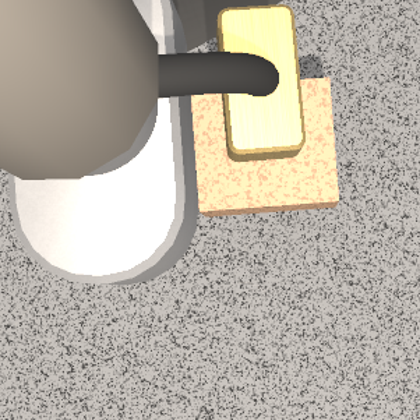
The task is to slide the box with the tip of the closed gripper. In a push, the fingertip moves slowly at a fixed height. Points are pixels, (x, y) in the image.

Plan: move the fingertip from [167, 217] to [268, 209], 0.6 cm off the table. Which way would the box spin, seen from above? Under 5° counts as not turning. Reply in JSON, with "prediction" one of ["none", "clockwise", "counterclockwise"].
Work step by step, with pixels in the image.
In the image, it goes mostly right.
The center of mass is at [265, 149]. Projected to the push's height, it's at [266, 153].
The push's line passes below the center of mass.
Pushing right, below the center of mass, turns it counterclockwise.
Answer: {"prediction": "counterclockwise"}
